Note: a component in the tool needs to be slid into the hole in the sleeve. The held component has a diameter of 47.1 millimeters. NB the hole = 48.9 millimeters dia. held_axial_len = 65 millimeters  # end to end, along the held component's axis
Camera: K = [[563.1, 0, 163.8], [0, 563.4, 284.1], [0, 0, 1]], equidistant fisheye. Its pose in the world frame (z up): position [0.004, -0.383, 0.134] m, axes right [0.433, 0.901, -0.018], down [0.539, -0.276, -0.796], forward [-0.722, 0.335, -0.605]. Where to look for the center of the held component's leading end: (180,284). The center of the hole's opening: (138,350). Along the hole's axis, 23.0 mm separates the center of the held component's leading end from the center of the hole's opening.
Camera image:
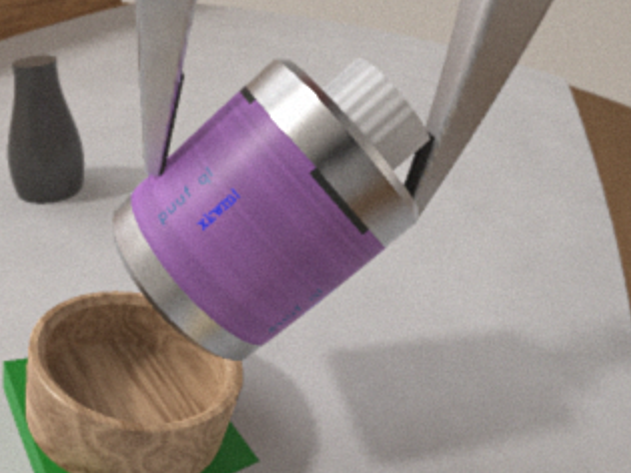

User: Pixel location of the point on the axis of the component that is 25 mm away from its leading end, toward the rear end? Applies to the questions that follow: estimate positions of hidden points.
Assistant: (258,216)

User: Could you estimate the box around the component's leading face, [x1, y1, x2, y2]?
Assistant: [113, 216, 240, 357]

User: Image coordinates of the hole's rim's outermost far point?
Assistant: (151,302)

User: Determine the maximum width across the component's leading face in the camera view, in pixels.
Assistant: 180

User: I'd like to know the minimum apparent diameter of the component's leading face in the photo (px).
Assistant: 62

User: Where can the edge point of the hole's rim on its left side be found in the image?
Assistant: (49,329)

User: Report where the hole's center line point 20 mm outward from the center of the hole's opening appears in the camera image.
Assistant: (151,287)

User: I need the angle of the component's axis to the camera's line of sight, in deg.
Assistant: 70

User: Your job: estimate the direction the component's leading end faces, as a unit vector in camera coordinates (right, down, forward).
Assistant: [-0.70, 0.61, 0.36]

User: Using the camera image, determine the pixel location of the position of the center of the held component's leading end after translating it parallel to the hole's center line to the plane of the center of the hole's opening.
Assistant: (162,358)

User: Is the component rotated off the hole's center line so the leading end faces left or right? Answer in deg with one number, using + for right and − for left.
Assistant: -33

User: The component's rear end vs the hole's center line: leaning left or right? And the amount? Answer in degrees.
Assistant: 33° right

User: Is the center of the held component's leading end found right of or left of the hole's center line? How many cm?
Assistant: 0.7 cm right

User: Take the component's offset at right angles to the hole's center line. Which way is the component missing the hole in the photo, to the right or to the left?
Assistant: It's missing it to the right.

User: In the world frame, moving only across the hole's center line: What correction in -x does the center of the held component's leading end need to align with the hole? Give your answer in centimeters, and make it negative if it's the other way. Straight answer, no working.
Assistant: +0.4

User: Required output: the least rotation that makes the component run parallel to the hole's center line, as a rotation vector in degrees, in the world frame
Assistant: [31, -14, 3]

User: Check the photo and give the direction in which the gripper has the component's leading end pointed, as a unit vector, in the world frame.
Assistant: [-0.23, -0.68, -0.69]

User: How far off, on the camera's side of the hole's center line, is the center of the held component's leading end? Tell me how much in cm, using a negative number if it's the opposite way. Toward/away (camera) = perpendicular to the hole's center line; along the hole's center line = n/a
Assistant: +0.1

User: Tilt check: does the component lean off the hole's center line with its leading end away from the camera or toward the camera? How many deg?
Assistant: 5° toward

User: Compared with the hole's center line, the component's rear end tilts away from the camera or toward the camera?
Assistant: away
